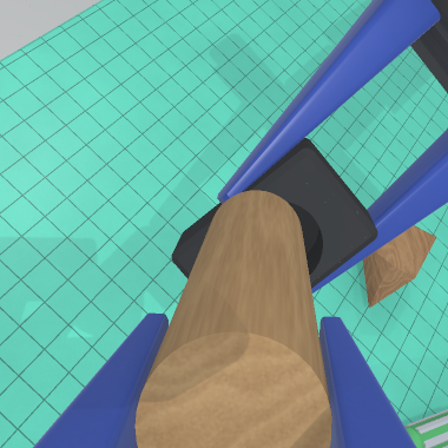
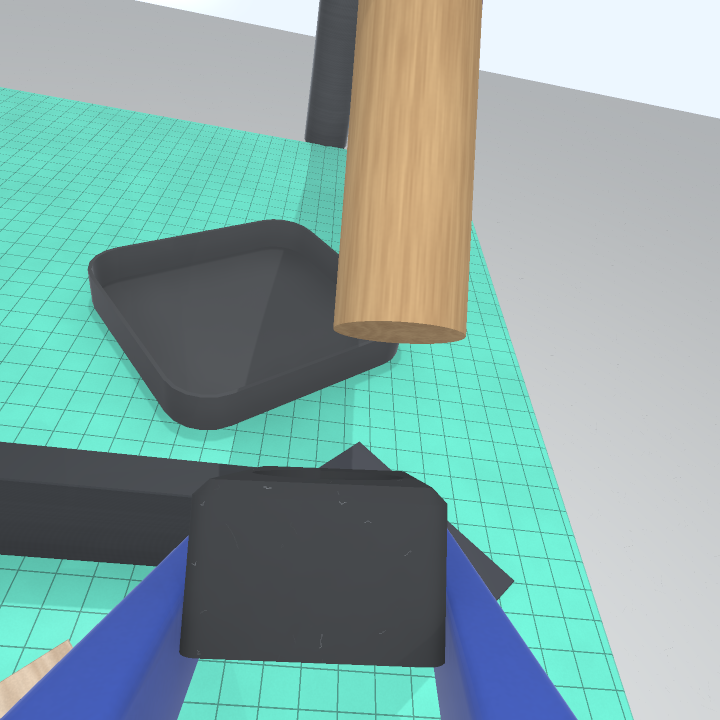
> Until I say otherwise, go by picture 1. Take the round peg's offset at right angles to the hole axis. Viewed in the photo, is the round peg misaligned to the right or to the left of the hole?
Left
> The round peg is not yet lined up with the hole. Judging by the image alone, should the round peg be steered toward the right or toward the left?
Toward the right
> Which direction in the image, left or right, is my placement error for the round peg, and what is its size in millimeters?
Left, 6.4 mm
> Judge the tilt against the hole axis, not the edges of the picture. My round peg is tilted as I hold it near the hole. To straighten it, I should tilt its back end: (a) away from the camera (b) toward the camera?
a
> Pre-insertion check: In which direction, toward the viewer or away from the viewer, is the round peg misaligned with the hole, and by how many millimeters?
Toward the viewer, 10.4 mm
